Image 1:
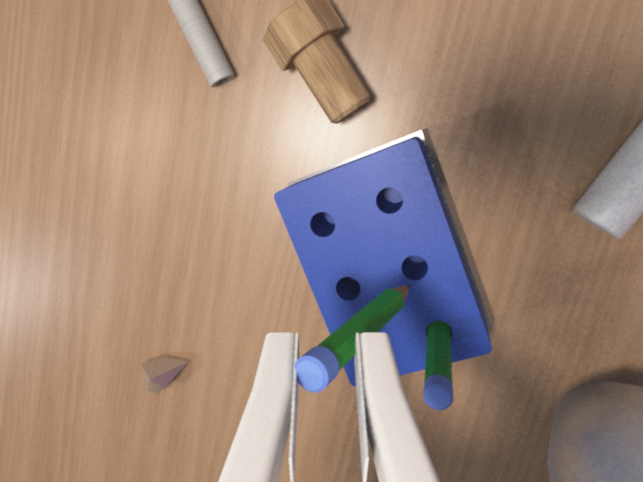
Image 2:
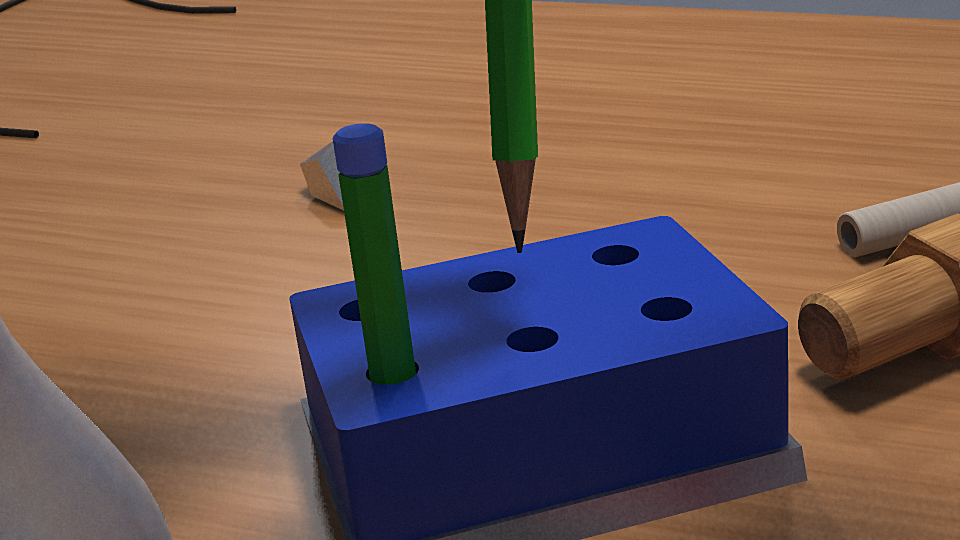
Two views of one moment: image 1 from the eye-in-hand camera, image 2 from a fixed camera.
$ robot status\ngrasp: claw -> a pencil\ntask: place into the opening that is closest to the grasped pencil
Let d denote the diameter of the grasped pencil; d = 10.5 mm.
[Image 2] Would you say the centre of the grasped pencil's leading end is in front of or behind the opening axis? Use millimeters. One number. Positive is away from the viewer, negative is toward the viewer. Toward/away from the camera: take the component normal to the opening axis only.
1.3
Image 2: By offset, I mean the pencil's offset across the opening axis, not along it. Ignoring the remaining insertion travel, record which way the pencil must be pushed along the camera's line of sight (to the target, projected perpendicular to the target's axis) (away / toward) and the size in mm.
Toward, 1.3 mm
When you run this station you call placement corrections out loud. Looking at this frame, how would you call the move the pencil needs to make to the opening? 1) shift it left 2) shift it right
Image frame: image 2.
2
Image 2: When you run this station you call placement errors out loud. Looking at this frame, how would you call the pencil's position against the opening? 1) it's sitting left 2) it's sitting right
1
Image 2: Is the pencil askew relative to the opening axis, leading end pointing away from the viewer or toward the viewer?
toward
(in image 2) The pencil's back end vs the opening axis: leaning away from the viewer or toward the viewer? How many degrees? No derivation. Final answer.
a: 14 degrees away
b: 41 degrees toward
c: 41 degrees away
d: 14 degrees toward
a
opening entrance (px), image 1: (414, 268)
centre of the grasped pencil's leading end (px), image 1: (409, 285)
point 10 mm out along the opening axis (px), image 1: (413, 274)
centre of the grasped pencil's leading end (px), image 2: (519, 252)
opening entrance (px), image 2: (532, 339)
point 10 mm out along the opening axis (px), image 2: (528, 300)
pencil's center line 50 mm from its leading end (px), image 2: (509, 24)
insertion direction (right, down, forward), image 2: [0.10, 0.90, 0.43]
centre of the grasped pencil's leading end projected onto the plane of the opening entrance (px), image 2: (527, 337)
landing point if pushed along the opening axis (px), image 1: (412, 270)
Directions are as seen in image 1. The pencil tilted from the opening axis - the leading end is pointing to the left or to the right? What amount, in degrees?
right, 14 degrees
